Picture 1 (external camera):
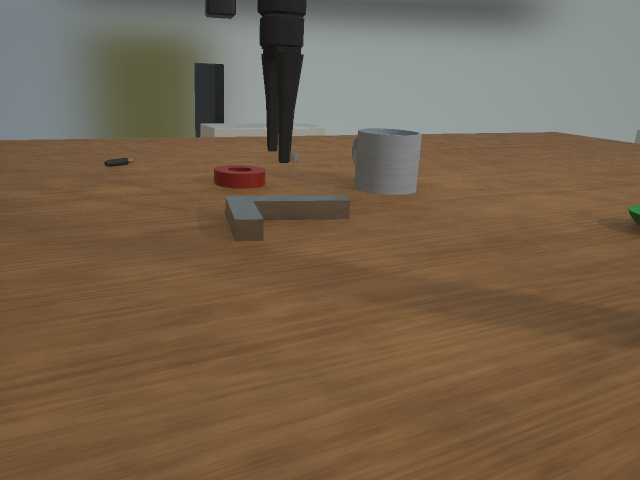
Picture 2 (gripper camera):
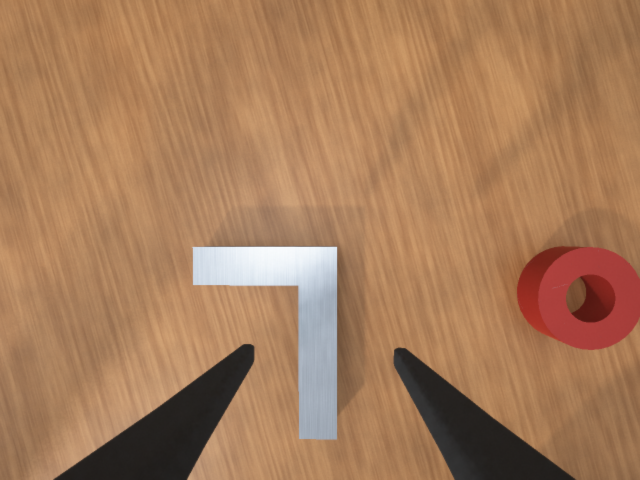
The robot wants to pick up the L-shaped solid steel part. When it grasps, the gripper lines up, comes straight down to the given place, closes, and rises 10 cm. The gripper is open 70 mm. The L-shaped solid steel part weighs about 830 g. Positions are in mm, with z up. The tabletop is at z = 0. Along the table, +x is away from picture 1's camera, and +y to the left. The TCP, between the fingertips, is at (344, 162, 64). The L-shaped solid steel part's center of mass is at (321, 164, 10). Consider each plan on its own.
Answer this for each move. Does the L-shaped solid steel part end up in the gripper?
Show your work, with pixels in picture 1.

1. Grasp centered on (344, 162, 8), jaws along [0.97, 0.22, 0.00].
Open fingertips: (271, 201) and (281, 217)
Their height above the table: 8 mm
Way in: clear.
The fingers overlap it by 13 mm from their tips.
Width at the pads: 25 mm
Once gripped, the pads press on it head-on.
Weight: about 830 g
Center of mass: (273, 211), 17 mm horizontally from the middle of where it's gripped
The pads can hold that.
Answer: Yes.

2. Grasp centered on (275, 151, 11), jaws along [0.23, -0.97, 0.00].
Open fingertips: (245, 223) and (318, 222)
Their height above the table: 11 mm
Way in: a finger hits the L-shaped solid steel part at (245, 213).
Answer: No.

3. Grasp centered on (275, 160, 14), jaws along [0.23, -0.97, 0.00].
Open fingertips: (236, 219) and (309, 218)
Their height above the table: 14 mm
Way in: a finger hits the L-shaped solid steel part at (235, 212).
Answer: No.
